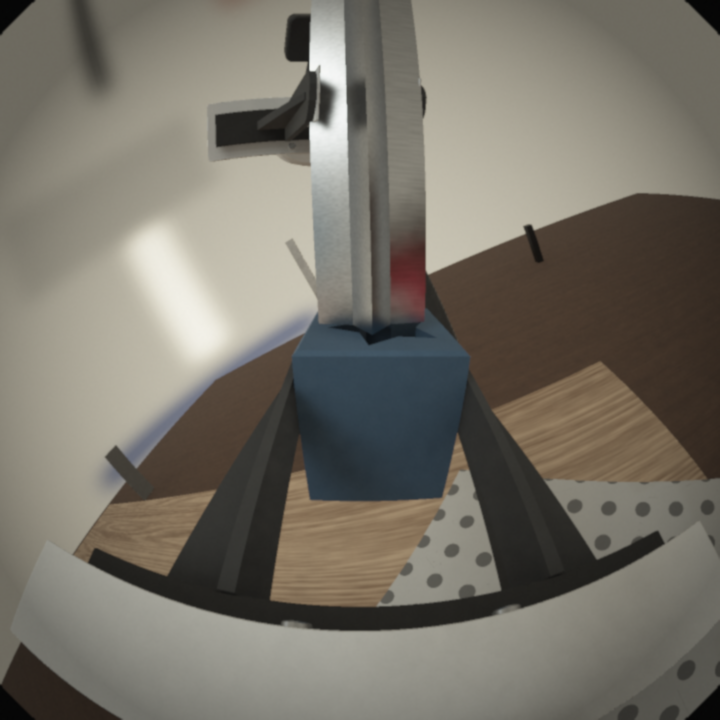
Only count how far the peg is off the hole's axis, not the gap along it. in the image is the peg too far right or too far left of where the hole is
too far left

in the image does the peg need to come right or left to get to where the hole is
right

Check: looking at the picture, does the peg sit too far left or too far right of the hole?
Too far left

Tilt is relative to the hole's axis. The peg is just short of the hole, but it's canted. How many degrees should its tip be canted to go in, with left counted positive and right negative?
+2°
